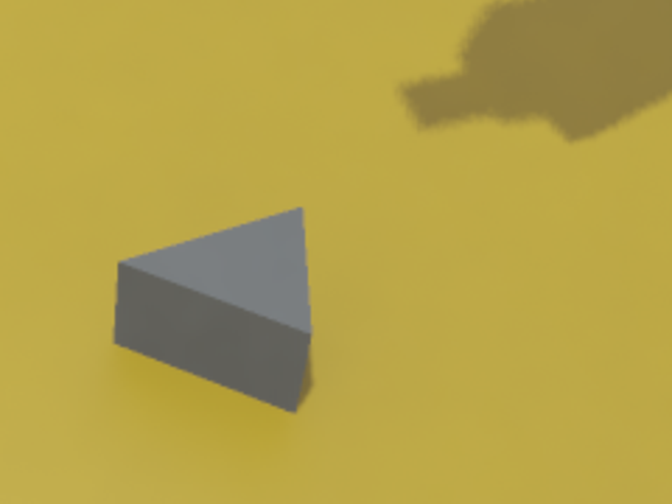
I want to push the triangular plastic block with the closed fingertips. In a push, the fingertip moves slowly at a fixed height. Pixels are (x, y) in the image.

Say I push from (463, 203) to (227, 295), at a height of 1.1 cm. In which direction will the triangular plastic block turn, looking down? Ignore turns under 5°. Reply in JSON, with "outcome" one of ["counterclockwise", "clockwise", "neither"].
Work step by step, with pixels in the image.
In the image, it goes mostly left.
The center of mass is at (237, 308). Projected to the push's height, it's at (235, 321).
The push's line passes above the center of mass.
Pushing left, above the center of mass, turns it counterclockwise.
Answer: {"outcome": "counterclockwise"}
